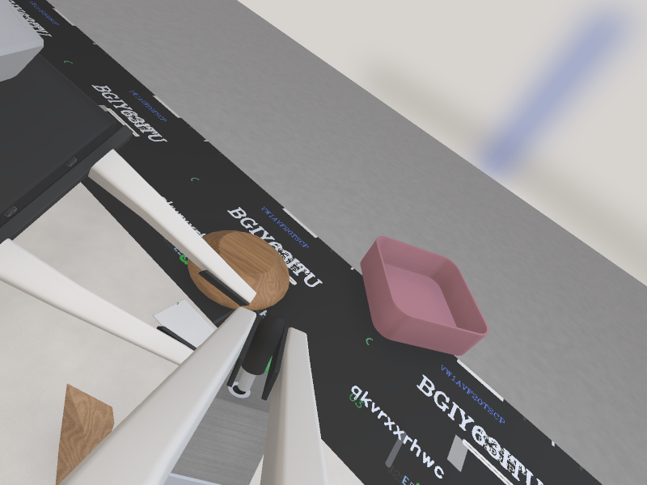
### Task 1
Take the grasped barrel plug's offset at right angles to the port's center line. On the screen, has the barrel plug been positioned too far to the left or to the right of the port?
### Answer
It has been positioned too far to the right.

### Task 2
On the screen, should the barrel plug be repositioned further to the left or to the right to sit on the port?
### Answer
It should be repositioned further to the left.

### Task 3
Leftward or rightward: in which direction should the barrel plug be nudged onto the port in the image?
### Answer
Leftward

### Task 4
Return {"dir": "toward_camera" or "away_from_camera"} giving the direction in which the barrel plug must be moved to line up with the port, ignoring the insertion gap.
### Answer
{"dir": "away_from_camera"}

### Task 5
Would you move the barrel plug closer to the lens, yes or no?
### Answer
No
